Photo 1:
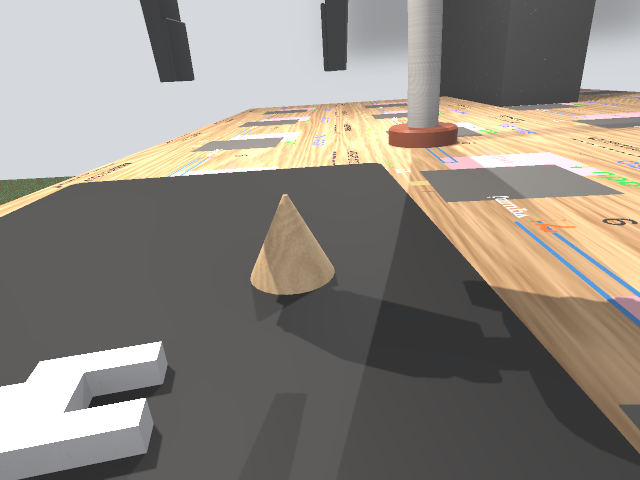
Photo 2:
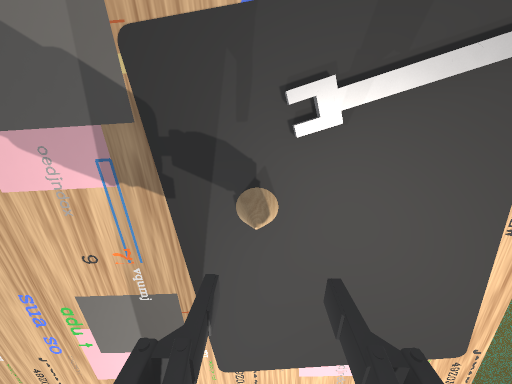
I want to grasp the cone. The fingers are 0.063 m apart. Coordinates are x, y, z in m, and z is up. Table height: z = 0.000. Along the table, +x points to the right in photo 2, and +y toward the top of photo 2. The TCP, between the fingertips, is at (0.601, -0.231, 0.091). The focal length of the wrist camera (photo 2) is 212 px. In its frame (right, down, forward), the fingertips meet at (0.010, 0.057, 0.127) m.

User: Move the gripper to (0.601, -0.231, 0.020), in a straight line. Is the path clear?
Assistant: Yes
